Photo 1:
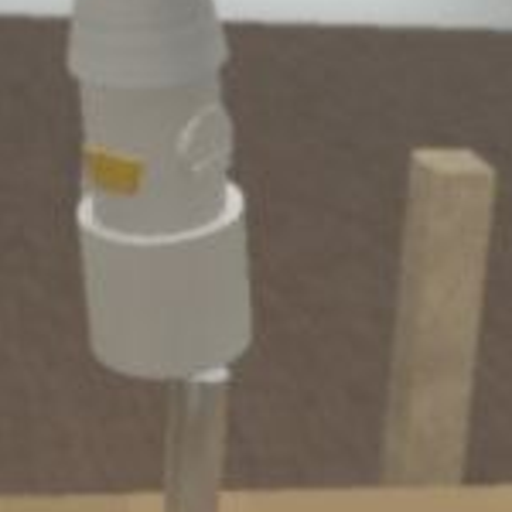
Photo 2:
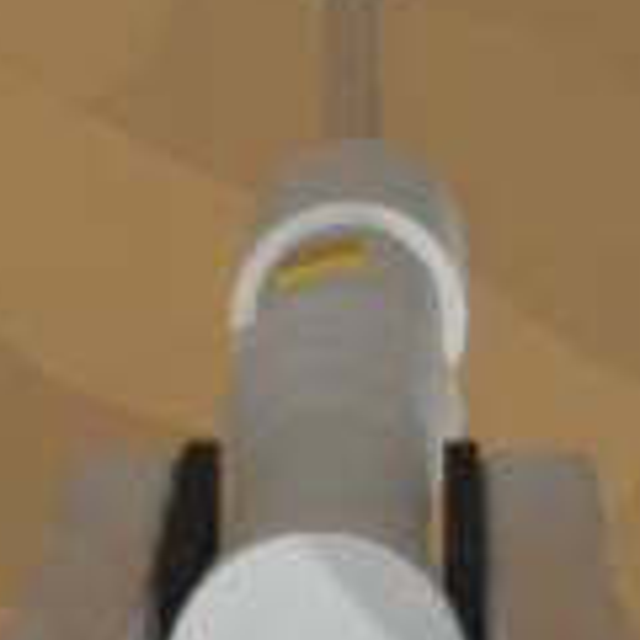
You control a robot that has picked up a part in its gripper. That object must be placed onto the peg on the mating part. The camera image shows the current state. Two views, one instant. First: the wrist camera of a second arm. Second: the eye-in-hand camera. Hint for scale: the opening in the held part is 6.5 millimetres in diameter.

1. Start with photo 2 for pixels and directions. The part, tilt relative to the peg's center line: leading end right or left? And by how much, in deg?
Right, 2 degrees

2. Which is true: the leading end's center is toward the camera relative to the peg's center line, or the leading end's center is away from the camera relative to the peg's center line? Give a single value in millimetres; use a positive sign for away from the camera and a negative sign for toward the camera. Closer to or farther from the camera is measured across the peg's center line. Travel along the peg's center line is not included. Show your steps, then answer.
Photo 2: leading end at [355, 244], peg at [354, 261]
Photo 1: leading end at [171, 339], peg at [200, 372]
Let g be the gap along the axis, d the offset away from photo 2's camera, and s the offset to the right in photo 2
s ≈ 0.1 mm
In photo 2 it looks -1.3 mm out along the axis: 0.52 g + 0.86 d = -1.3
In photo 1 it looks 3.3 mm out along the axis: 0.93 g + 0.24 d + 0.27 s = 3.3
Solving: g = 4.6 mm, d = -4.3 mm
=> -4.3

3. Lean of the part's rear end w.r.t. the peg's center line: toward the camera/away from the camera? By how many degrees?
Toward, 12 degrees
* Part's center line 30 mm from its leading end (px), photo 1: [149, 77]
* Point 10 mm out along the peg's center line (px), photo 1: [206, 284]
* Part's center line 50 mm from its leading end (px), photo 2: [330, 537]
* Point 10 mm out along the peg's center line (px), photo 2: [355, 332]
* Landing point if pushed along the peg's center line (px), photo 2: [354, 213]
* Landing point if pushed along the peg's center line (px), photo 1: [169, 379]
